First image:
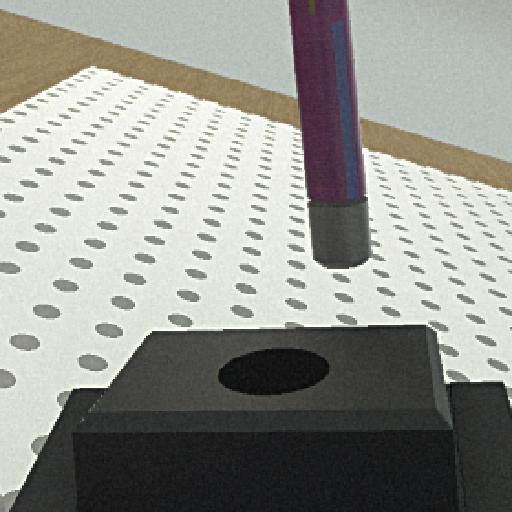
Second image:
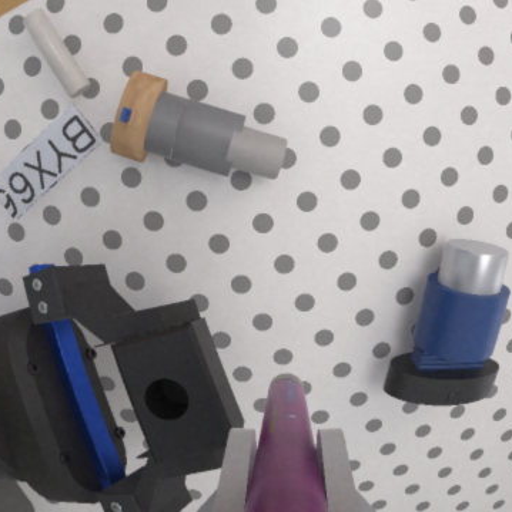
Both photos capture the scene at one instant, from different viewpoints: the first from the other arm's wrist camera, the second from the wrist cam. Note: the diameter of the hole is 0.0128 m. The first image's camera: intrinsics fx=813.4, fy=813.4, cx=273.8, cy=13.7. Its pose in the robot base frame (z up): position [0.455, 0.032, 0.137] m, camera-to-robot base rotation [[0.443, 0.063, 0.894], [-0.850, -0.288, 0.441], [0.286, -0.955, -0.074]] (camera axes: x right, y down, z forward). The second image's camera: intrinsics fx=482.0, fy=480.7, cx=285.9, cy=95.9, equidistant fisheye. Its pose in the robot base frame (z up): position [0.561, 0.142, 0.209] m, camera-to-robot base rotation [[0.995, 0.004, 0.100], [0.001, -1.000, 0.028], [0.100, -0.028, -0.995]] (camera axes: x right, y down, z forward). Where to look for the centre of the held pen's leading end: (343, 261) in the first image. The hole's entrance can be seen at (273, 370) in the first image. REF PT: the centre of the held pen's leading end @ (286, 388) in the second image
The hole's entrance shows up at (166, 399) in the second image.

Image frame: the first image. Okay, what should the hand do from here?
Shift the held pen 10 mm left and 32 mm toward the camera. Then guide it straight in.
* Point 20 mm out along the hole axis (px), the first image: (261, 193)
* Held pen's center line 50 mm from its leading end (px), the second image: (286, 441)
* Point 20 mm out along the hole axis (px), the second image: (148, 416)
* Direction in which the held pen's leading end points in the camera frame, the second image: [0.00, 0.40, 0.92]
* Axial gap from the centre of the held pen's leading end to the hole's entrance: 3 mm
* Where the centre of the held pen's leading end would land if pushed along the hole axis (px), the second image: (286, 386)
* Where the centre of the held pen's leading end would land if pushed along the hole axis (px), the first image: (344, 278)
